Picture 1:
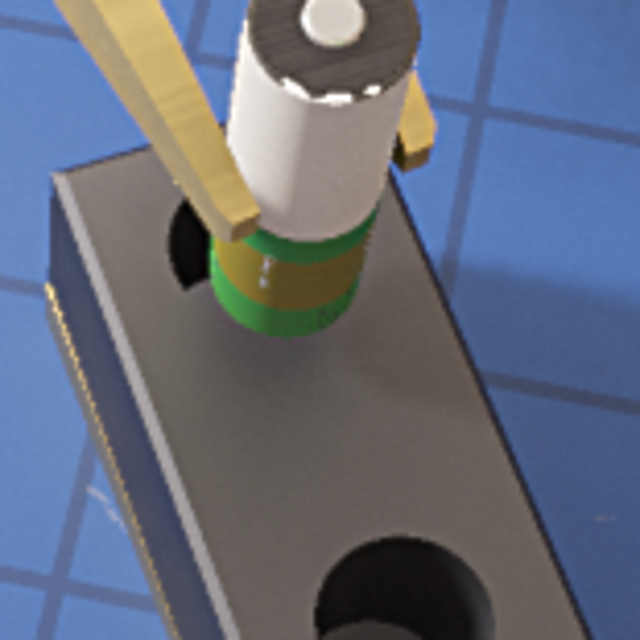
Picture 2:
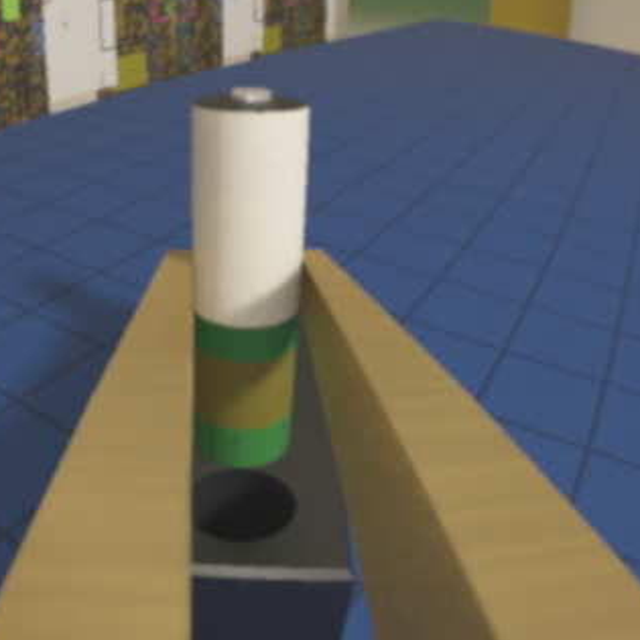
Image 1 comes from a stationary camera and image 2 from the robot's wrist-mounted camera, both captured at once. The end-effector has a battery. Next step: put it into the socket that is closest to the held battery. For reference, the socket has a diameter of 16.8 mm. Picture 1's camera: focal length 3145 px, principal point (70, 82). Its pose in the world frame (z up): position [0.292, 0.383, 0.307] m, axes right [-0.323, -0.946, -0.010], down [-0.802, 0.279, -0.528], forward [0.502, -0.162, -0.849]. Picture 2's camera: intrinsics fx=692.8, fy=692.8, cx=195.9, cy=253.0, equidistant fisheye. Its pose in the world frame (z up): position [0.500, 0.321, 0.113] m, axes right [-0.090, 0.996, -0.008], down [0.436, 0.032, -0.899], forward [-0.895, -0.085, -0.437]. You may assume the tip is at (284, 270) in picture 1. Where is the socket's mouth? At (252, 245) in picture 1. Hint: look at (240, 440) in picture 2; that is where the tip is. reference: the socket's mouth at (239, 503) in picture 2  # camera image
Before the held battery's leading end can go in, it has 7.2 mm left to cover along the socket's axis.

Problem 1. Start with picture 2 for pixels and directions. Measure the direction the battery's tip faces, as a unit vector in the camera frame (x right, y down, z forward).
[0.00, 0.93, 0.36]
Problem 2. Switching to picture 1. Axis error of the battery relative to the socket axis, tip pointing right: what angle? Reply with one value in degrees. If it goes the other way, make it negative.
0
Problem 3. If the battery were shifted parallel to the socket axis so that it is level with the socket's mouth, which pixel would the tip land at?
(278, 299)
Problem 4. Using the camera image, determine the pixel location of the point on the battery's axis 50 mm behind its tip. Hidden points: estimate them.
(333, 23)
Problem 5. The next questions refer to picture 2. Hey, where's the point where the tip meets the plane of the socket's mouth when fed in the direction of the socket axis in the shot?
(239, 476)
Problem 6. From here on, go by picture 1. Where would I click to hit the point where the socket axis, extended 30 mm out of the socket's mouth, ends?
(276, 109)
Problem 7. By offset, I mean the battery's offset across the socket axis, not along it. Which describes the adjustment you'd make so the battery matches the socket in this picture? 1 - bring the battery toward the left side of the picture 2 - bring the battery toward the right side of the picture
1
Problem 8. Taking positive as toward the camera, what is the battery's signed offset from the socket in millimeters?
+5.2 mm
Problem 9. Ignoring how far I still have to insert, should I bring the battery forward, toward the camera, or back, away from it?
I should bring it back.
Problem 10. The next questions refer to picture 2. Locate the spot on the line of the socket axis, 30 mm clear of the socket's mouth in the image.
(247, 324)
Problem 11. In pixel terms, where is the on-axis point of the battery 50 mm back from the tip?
(250, 100)
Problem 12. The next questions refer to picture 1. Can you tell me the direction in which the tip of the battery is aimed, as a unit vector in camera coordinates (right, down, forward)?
[-0.02, 0.46, 0.89]
